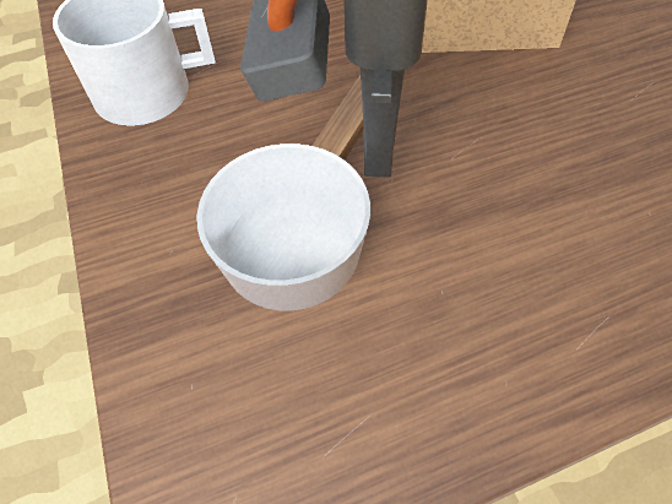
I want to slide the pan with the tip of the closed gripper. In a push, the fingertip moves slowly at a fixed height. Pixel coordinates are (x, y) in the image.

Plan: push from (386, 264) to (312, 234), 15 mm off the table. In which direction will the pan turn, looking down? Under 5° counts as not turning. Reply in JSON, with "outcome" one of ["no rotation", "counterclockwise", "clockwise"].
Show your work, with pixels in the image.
In the image, it goes mostly left.
The center of mass is at (294, 224).
The push's line passes through the center of mass.
Pushing left, through the center of mass, slides it with almost no turn.
Answer: {"outcome": "no rotation"}
